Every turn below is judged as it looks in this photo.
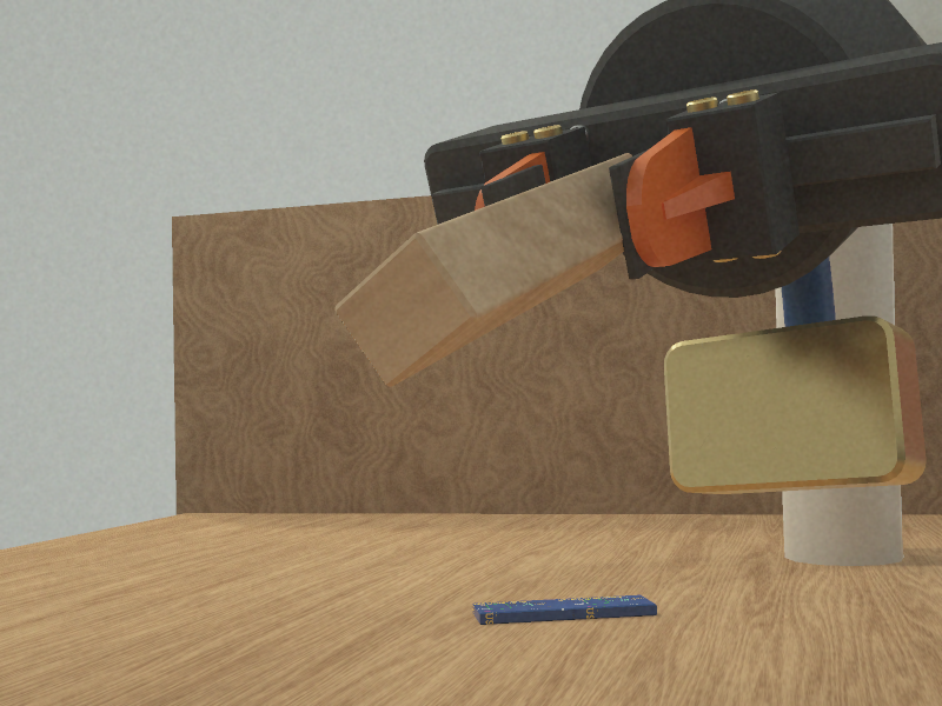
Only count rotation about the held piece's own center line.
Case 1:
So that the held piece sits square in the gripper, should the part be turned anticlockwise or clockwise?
Clockwise
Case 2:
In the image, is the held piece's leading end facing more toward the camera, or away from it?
Toward
